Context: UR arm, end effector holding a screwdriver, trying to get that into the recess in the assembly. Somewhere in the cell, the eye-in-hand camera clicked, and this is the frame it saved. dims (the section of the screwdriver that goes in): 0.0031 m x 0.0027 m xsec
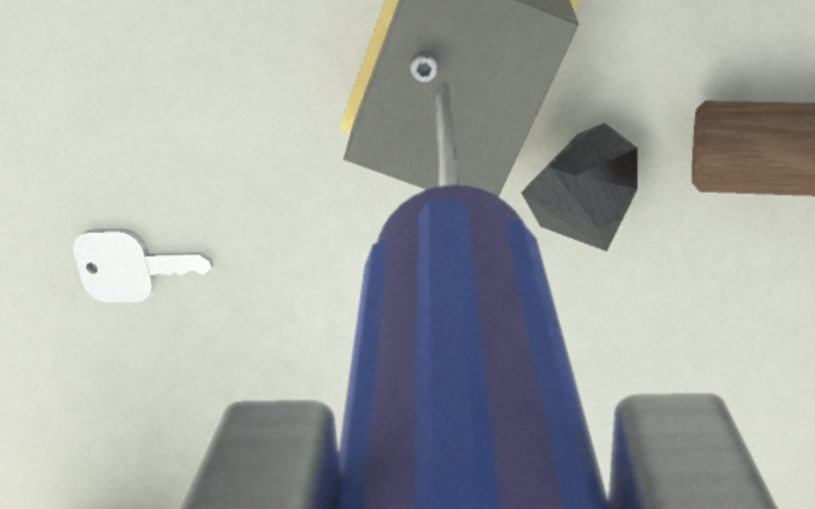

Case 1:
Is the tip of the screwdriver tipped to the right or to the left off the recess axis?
Left

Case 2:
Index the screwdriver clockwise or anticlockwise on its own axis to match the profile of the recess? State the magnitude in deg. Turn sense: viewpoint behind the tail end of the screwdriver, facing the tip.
Clockwise, 23°

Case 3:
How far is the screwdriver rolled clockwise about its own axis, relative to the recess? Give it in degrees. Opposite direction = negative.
-23

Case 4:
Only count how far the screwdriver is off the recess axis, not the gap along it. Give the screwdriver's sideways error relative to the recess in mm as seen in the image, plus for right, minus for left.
+4.2 mm

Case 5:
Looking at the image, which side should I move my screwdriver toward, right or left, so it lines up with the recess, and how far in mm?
Left, 4.2 mm

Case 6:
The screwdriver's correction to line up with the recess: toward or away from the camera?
Away

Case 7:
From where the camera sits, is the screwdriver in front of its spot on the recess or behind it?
in front

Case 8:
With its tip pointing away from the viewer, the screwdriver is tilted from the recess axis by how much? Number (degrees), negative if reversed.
5
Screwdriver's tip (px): (442, 87)
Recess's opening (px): (424, 70)
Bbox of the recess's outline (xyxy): [416, 63, 431, 76]
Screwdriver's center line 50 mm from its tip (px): (447, 166)
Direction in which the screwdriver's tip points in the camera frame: [-0.04, -0.40, 0.92]
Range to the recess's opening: 21.4 cm
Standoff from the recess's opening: 1.51 cm
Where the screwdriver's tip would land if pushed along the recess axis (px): (443, 64)
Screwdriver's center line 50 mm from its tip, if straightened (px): (437, 192)
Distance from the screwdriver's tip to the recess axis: 0.45 cm
